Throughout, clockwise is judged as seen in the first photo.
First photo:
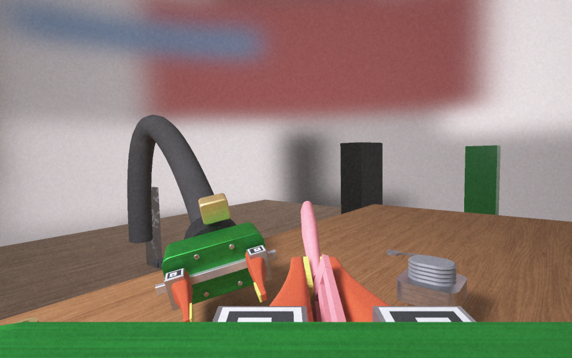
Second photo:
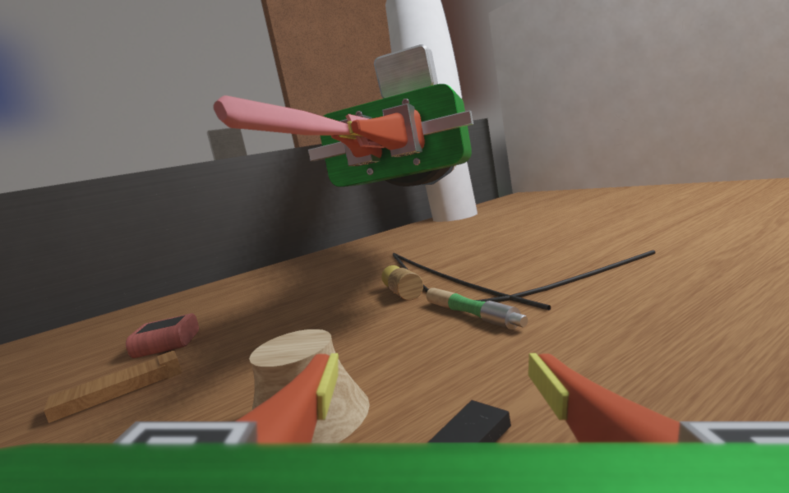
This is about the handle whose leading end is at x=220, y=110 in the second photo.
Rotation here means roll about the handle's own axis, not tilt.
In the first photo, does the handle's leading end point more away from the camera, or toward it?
Away
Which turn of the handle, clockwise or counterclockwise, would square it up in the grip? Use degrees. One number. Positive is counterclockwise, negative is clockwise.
16
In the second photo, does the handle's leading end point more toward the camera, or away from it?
Toward
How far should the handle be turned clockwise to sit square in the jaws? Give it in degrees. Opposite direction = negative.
-16
